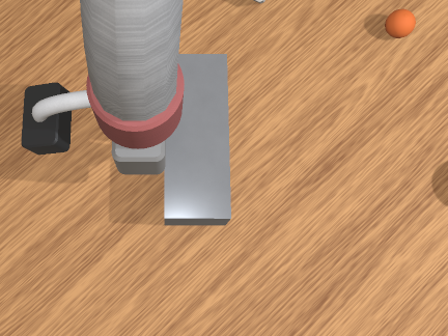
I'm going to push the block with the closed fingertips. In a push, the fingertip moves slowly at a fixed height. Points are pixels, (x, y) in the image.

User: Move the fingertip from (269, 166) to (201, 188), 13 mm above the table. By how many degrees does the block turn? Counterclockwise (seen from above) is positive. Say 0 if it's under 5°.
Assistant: -21
